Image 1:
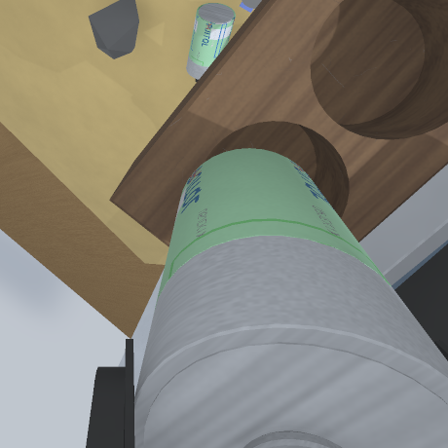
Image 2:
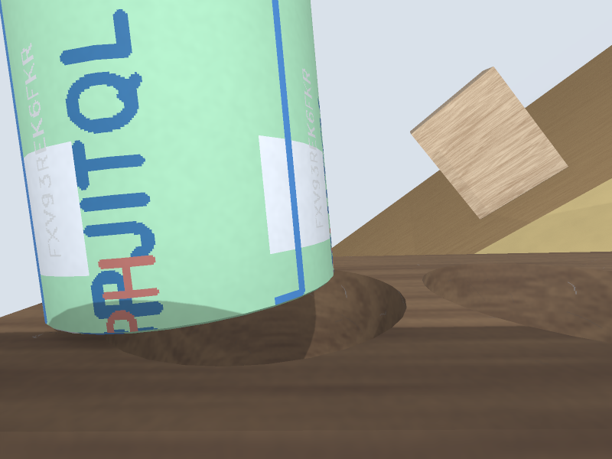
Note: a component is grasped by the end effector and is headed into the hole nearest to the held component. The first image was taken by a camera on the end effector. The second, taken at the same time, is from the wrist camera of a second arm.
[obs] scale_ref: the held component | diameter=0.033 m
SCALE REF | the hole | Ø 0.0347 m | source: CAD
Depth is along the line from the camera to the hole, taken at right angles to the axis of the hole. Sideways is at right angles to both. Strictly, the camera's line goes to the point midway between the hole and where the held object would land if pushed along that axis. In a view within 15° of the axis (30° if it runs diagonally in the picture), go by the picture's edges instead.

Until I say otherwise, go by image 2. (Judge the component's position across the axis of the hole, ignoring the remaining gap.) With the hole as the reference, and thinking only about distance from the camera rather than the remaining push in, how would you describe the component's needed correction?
Closer to the camera
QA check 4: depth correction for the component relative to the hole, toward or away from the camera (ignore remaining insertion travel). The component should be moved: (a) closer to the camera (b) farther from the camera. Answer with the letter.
a
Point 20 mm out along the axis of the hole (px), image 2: (259, 136)
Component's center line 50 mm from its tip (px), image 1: (280, 380)
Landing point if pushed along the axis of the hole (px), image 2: (210, 292)
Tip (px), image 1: (247, 212)
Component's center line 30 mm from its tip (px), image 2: (184, 51)
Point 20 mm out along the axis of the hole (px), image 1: (291, 224)
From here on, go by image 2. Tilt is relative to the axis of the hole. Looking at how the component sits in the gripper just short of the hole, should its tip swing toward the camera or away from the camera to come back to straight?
Its tip should swing 2° away from the camera.
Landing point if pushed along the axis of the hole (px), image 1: (246, 210)
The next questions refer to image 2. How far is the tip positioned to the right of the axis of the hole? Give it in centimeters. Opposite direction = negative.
-0.69
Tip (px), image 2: (210, 283)
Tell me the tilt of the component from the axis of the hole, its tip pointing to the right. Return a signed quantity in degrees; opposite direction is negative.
4
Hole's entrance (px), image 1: (270, 191)
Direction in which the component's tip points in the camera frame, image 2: [0.09, 0.99, 0.06]
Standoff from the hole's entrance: 0.12 cm
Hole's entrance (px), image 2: (264, 294)
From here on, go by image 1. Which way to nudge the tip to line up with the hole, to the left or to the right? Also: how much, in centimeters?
Right, 0.71 cm
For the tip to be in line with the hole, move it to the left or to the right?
Right
